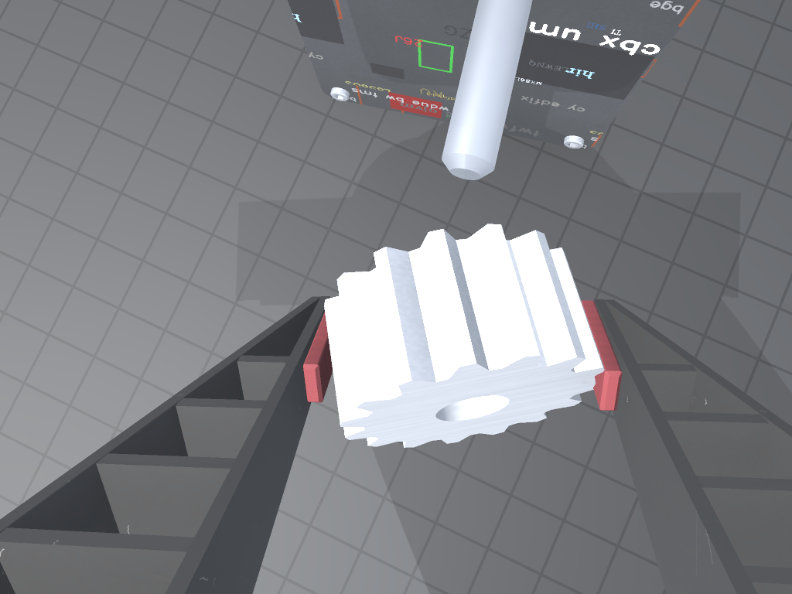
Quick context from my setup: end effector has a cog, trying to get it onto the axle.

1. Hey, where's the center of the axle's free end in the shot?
(465, 174)

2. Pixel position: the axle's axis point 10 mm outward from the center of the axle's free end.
(451, 233)

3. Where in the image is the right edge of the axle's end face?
(480, 177)

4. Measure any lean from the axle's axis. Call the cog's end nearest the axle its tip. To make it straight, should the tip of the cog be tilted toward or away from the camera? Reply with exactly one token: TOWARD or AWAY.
TOWARD

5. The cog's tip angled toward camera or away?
away

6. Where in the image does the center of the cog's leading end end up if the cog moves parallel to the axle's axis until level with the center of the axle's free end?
(472, 173)

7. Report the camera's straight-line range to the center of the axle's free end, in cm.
10.3 cm

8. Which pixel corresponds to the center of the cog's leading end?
(445, 293)

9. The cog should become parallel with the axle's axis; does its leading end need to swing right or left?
Right

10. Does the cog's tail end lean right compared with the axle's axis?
Yes

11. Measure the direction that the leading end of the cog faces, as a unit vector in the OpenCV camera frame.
[-0.17, -0.88, 0.45]
